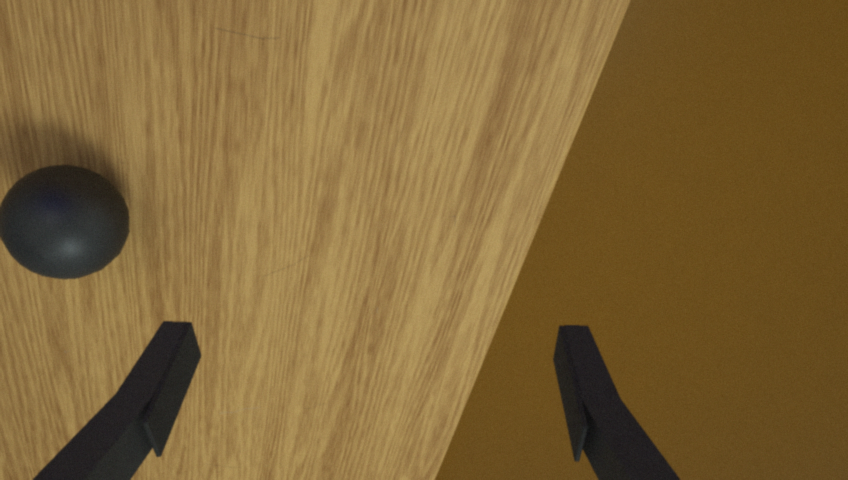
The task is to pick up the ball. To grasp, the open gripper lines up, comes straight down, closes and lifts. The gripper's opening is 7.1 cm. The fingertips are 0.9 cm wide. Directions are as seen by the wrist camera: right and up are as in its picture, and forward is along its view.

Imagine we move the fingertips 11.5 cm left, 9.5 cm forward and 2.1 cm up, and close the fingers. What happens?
It's held firmly, and lifts cleanly.

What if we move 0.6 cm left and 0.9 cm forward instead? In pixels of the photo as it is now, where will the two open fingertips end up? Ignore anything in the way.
(185, 331) and (518, 335)

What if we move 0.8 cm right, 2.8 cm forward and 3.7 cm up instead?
(271, 170) and (562, 172)

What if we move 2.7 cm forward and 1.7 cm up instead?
(237, 250) and (532, 253)

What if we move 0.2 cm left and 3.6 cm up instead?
(188, 155) and (547, 158)

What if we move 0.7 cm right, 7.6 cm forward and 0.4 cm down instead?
(304, 312) and (526, 314)

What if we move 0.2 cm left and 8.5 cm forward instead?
(283, 298) and (496, 300)
